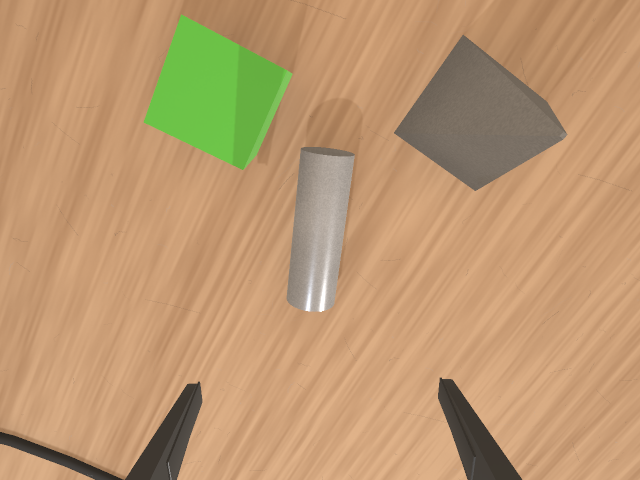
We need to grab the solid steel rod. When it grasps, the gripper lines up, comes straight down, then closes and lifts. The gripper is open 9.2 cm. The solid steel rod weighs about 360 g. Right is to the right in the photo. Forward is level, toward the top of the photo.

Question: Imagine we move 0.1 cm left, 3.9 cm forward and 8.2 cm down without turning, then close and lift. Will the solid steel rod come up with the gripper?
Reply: Yes

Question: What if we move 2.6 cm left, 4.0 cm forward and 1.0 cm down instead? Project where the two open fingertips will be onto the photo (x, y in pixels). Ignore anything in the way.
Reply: (129, 285) and (373, 282)

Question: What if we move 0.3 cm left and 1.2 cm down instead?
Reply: (200, 372) and (422, 368)
